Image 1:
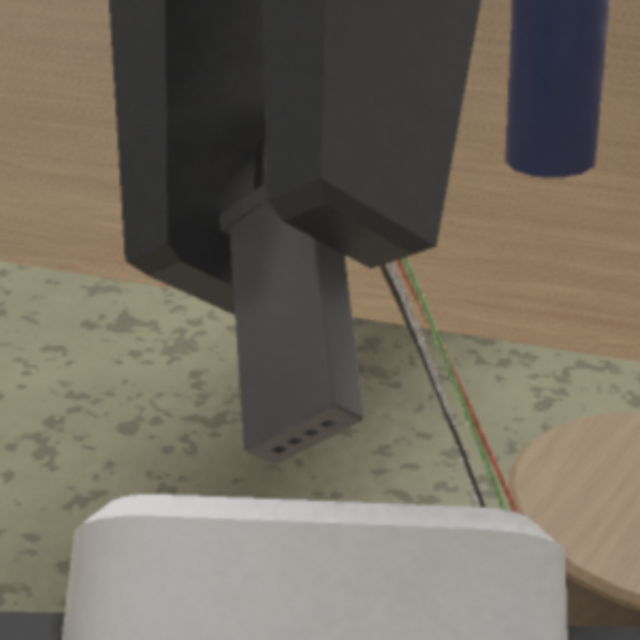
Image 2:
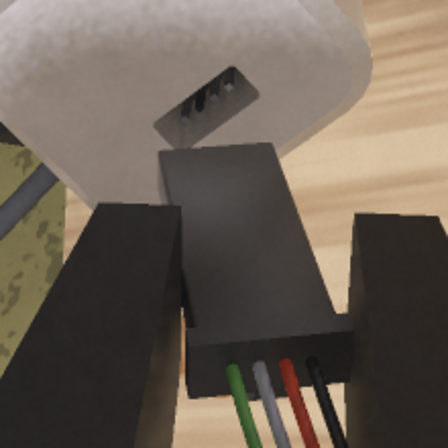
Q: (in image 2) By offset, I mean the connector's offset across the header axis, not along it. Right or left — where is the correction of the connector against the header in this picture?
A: Left
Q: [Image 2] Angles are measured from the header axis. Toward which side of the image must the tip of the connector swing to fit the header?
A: Right
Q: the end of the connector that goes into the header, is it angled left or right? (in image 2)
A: left
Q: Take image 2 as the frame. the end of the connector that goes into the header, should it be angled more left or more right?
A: right
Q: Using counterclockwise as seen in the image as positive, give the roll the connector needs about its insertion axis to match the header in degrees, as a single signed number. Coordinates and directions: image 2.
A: 41
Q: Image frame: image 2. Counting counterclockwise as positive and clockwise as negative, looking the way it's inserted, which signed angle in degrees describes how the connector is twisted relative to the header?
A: -41°
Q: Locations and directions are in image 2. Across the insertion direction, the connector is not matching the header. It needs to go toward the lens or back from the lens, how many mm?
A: Back from the lens, 1 mm.
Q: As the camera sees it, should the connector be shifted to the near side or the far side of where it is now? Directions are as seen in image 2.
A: the far side
